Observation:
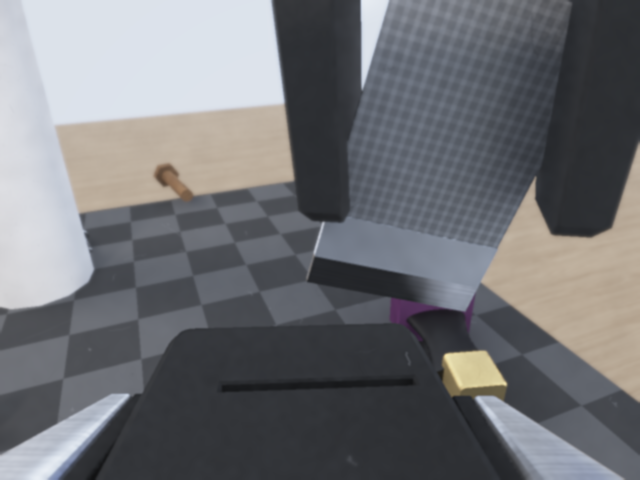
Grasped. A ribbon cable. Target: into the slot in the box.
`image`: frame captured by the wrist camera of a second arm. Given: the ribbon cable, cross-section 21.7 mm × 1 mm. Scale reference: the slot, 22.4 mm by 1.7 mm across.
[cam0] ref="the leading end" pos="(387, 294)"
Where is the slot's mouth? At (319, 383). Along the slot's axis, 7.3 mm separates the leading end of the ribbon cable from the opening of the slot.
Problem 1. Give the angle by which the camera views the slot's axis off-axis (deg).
58 deg

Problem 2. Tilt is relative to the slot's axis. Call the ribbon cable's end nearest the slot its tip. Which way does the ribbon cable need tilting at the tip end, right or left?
Right

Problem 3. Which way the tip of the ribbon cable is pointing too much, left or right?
It points too much to the left.

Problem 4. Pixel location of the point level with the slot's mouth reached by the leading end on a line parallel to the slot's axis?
(385, 345)

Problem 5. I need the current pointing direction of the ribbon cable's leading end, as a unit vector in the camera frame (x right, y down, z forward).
[-0.25, 0.84, 0.49]

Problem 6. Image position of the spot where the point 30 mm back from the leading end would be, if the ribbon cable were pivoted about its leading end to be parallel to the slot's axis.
(397, 47)

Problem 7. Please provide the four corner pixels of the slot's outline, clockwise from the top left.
(221, 382), (413, 376), (417, 383), (219, 390)

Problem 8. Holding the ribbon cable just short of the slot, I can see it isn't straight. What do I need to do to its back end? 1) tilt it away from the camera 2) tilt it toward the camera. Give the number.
1

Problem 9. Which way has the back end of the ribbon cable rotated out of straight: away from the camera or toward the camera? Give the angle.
Toward the camera, 15°

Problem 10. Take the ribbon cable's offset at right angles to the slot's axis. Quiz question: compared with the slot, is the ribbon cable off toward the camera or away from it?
Away from it

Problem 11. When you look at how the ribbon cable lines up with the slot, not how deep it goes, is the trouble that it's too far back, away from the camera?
Yes

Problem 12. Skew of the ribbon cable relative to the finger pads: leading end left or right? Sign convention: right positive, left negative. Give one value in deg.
-18

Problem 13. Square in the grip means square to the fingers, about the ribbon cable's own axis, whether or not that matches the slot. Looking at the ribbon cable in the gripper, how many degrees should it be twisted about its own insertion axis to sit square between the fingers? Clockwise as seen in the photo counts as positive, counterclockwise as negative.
18°

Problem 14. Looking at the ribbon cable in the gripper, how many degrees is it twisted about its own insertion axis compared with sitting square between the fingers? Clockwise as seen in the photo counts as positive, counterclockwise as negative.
-18°

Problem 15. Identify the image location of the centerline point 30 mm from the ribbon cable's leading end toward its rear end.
(485, 57)

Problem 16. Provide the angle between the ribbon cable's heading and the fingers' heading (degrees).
18 deg
